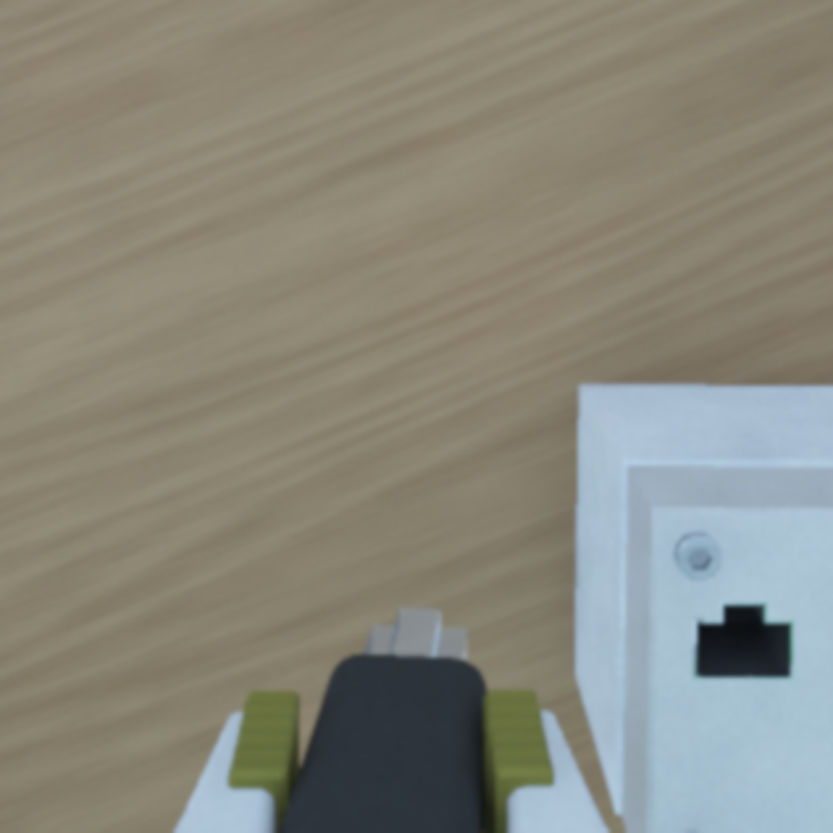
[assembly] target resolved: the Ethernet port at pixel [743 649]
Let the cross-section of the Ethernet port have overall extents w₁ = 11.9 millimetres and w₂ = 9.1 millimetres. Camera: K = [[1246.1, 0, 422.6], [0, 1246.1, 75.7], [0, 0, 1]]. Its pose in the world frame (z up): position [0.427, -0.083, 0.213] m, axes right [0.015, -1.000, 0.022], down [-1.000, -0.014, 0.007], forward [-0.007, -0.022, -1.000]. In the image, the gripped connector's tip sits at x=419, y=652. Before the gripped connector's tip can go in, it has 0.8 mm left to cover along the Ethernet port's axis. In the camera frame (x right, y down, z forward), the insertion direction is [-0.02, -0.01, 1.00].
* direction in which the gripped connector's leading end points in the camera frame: [0.08, 0.00, 1.00]
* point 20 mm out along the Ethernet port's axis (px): x=794, y=736
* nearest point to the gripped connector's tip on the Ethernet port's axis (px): x=744, y=652
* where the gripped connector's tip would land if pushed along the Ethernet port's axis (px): x=419, y=649
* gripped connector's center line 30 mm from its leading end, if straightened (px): x=425, y=795
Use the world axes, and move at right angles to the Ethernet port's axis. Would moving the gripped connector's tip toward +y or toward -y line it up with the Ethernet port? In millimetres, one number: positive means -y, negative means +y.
40.1
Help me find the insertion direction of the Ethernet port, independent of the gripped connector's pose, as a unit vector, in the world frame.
[0.00, 0.00, -1.00]
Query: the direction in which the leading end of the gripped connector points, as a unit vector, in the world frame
[-0.01, -0.10, -0.99]
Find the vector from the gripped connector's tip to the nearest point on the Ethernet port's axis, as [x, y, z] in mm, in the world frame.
[0.2, -40.1, 0.0]
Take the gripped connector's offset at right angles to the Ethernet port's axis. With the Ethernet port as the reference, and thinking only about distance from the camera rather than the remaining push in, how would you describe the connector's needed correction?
Further from the camera
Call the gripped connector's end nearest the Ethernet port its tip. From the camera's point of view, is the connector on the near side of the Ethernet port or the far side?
The near side.
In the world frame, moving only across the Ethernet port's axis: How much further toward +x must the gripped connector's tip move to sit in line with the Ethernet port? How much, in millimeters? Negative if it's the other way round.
0.2
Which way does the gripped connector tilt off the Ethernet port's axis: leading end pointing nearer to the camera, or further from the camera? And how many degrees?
further, 2°
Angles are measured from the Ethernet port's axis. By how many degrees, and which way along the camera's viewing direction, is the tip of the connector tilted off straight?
2° away from the camera
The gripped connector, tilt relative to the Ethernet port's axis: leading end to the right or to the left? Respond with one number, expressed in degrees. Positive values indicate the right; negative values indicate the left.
5
